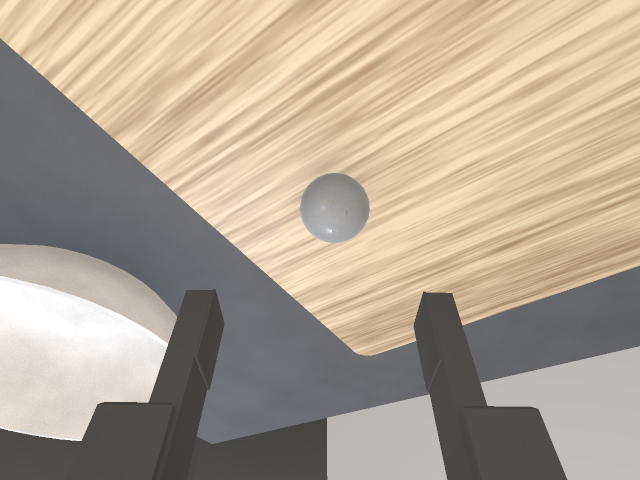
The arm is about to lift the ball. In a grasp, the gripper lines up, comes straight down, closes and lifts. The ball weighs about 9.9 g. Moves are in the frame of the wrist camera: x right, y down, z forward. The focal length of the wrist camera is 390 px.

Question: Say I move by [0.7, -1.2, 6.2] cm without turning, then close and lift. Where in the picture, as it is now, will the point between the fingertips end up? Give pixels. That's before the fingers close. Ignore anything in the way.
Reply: [333, 261]

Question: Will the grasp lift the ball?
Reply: No
